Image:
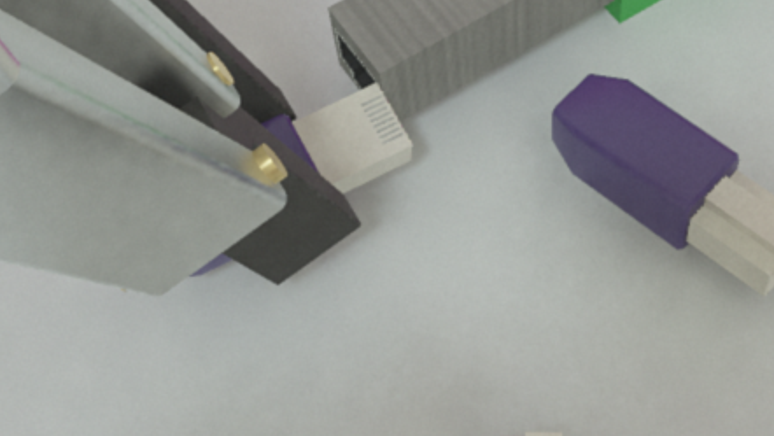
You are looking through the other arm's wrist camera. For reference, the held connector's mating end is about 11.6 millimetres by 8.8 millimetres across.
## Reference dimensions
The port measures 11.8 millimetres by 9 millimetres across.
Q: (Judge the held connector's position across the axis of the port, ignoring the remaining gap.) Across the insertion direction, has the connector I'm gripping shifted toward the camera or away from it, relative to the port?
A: It has shifted toward the camera.
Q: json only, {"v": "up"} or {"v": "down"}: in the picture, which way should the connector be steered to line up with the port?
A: {"v": "up"}
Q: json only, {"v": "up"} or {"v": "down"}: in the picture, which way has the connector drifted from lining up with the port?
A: {"v": "down"}
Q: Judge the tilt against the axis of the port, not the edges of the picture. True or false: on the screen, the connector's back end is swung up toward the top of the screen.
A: True
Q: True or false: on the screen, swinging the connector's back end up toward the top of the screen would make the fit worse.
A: True
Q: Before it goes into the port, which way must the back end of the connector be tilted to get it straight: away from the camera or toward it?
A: The back end must be tilted 3° toward the camera.
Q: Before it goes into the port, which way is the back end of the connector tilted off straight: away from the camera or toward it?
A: The back end is tilted 3° away from the camera.
